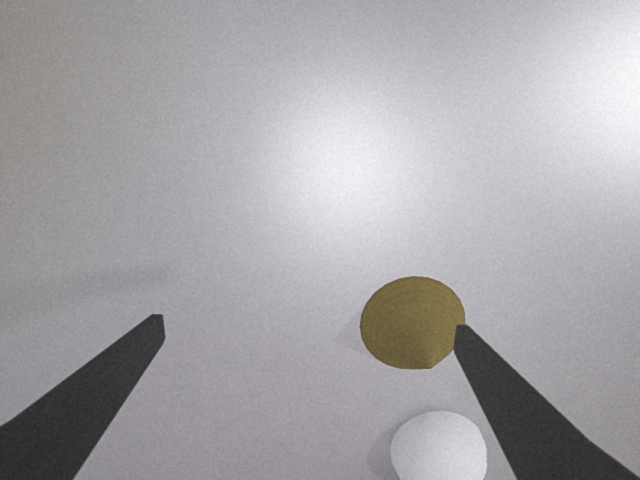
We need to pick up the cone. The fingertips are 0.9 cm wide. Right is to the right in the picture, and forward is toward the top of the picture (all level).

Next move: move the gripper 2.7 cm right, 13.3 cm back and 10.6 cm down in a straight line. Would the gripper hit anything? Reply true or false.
true
